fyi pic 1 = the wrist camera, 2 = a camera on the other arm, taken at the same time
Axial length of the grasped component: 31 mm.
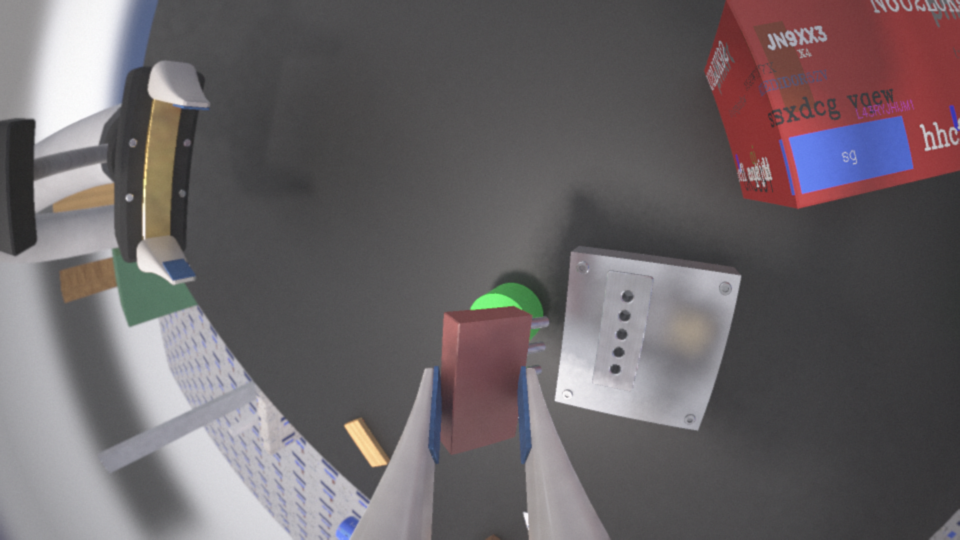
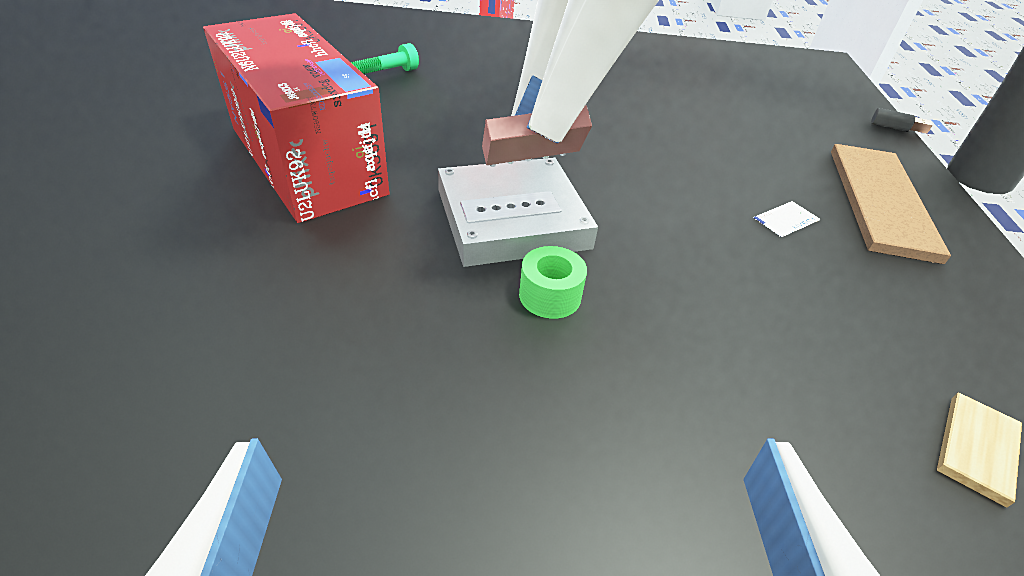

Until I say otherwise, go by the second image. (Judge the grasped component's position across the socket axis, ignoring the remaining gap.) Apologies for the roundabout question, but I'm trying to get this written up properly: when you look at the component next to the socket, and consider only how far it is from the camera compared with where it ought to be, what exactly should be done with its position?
Move it farther from the camera

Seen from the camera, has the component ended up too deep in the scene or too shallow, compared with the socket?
Too shallow

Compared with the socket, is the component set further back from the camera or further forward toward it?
Further forward

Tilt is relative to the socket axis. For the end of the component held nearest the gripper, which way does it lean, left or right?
right

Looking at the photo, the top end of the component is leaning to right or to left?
right

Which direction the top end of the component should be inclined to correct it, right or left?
It should be inclined to the left.

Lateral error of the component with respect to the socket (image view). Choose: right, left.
Right

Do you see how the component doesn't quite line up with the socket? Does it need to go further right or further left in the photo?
It needs to go further left.

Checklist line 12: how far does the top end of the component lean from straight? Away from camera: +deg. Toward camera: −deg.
-33°
